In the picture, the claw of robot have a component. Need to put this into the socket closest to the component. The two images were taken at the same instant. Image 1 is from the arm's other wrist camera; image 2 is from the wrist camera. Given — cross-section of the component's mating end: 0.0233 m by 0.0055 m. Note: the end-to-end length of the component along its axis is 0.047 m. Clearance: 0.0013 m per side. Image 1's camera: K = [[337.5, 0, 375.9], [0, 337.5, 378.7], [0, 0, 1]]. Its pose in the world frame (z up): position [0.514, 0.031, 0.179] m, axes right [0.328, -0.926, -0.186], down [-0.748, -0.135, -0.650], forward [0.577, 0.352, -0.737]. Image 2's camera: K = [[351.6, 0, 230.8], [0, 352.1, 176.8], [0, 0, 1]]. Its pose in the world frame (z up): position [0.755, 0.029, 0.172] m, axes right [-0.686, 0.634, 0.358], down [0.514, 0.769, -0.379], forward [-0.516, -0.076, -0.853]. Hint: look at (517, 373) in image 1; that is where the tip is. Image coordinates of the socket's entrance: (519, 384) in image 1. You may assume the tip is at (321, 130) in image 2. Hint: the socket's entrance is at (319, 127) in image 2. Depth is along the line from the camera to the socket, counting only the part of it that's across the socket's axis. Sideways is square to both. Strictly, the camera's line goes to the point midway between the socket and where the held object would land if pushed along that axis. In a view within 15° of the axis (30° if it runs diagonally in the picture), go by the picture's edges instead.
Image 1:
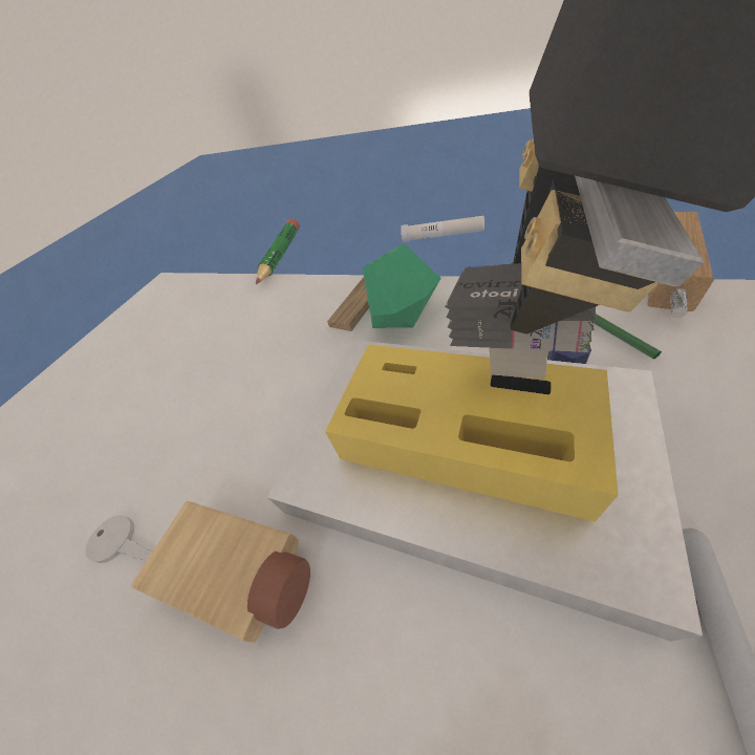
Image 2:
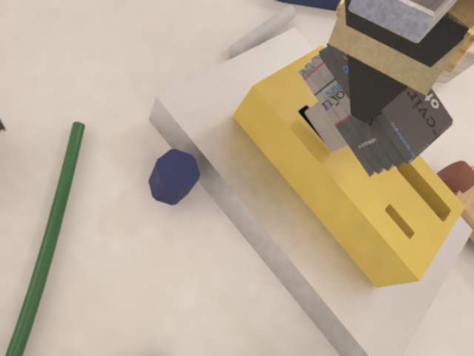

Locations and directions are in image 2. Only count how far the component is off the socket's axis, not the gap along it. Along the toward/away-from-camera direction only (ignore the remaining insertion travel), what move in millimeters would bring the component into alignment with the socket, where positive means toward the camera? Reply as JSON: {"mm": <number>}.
{"mm": -3.5}
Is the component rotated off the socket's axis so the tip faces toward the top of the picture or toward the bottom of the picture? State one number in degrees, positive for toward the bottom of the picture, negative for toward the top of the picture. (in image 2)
-6.1
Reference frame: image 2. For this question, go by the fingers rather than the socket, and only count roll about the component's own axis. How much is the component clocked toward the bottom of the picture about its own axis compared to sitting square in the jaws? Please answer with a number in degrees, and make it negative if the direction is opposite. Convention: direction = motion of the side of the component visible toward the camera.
-7.2
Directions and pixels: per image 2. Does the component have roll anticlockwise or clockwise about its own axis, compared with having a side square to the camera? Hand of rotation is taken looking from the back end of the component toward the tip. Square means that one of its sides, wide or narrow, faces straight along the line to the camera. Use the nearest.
Anticlockwise
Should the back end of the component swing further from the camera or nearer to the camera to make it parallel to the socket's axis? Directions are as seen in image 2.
Further
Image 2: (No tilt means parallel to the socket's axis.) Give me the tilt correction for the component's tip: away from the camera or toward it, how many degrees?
Toward the camera, 6.8°
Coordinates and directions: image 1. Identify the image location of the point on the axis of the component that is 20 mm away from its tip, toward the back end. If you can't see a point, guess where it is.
(518, 337)
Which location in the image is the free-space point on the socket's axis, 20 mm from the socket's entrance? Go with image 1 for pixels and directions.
(526, 353)
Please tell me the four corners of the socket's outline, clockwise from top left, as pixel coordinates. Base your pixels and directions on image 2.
(297, 111), (306, 104), (340, 143), (332, 151)
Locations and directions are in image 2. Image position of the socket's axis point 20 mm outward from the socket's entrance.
(345, 104)
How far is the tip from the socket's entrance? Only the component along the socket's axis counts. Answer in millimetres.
3.4 mm
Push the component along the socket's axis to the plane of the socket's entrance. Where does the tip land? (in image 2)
(317, 133)
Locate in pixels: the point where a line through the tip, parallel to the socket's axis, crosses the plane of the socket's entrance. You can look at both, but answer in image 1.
(516, 377)
